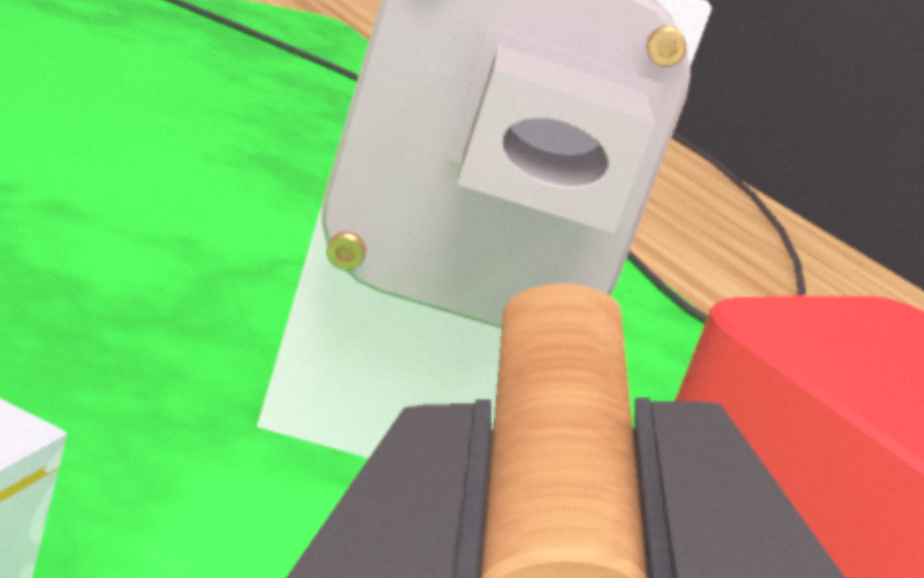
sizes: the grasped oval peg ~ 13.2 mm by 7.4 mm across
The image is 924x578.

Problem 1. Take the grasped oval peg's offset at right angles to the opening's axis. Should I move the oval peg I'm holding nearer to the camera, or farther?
I should move it nearer.

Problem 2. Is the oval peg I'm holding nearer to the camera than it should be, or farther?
It's farther than it should be.

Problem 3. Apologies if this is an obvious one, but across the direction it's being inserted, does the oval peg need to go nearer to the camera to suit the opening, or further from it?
nearer

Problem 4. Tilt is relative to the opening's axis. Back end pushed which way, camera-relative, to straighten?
Toward the camera.

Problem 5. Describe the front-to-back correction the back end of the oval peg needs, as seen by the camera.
Leaning toward the camera

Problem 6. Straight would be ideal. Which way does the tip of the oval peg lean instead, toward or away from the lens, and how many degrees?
Toward the lens, 4°

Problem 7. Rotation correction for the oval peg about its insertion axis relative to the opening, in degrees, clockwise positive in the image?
+19

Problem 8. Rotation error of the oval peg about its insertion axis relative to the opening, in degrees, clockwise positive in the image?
-19

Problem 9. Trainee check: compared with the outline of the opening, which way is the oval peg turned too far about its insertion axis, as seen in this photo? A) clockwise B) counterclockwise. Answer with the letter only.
B
